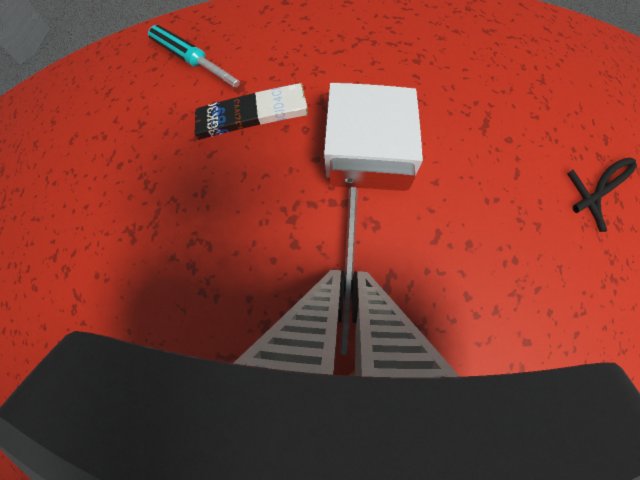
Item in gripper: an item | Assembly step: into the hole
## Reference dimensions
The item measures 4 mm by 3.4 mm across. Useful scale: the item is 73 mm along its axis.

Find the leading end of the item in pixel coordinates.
(353, 188)

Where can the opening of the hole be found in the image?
(349, 180)

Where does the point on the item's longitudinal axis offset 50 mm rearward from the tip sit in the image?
(347, 300)

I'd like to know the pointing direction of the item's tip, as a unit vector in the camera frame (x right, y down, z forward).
[0.07, -0.96, 0.26]

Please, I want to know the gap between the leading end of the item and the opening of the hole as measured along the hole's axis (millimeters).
2 mm

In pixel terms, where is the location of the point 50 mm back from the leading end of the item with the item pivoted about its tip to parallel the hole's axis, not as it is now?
(347, 300)

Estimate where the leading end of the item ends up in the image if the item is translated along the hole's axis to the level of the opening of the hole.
(353, 184)

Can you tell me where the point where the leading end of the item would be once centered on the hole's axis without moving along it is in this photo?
(349, 184)

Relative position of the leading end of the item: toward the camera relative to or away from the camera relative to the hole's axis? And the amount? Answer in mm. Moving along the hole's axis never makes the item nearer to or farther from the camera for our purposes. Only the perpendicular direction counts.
away, 4 mm

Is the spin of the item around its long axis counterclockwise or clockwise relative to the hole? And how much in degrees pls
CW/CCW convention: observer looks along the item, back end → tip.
Can't tell exactly from this view: somewhere between 29 deg clockwise and 24 deg counterclockwise. I'd look again from closer, or from another side.

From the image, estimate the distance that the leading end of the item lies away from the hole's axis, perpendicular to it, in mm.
4 mm
